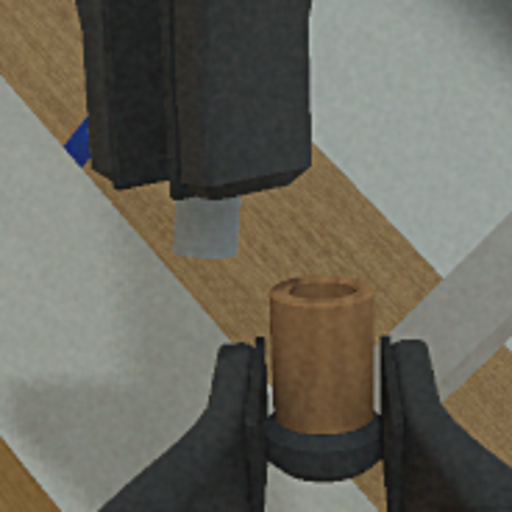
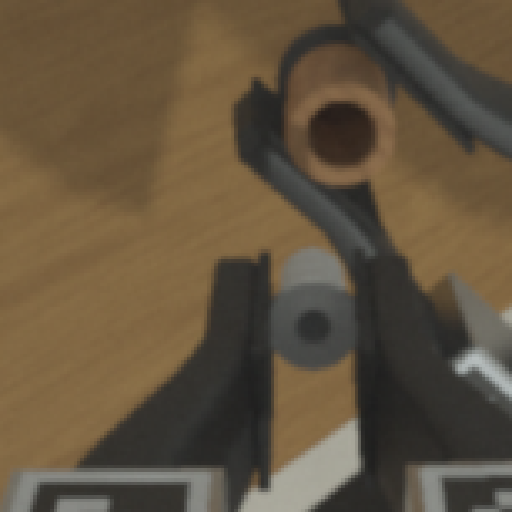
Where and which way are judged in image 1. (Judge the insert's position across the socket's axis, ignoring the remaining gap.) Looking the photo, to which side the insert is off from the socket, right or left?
Left
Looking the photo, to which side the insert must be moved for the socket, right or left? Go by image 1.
Right
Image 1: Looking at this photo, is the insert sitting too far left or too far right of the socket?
It's sitting too far left.
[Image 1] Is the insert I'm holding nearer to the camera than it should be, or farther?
It's nearer than it should be.
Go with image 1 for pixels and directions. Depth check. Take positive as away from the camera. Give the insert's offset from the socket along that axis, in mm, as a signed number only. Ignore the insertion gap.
-7.8
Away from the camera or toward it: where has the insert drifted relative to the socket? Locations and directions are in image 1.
Toward it
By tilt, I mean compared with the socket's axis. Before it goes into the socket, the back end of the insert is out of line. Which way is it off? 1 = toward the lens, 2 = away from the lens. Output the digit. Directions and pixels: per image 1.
2
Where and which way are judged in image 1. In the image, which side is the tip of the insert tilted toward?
Left
